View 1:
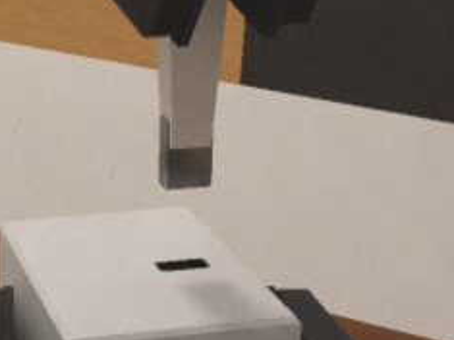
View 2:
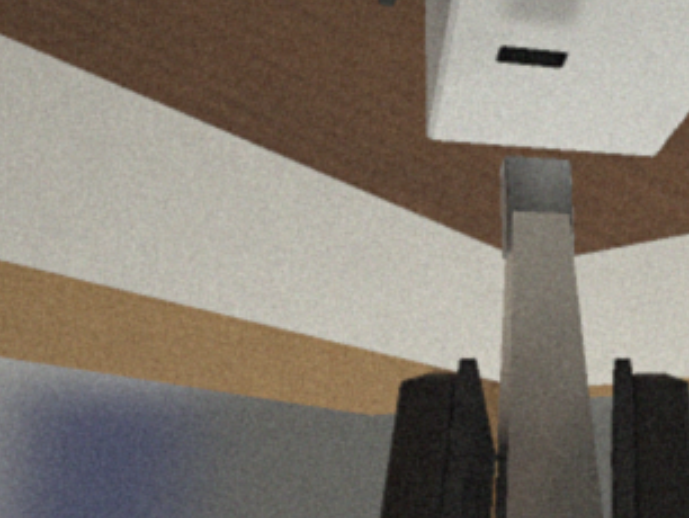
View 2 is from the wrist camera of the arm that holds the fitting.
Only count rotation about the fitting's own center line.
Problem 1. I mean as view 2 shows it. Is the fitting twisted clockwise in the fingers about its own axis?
yes

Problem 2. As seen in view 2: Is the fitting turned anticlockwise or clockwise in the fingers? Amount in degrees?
clockwise, 15 deg
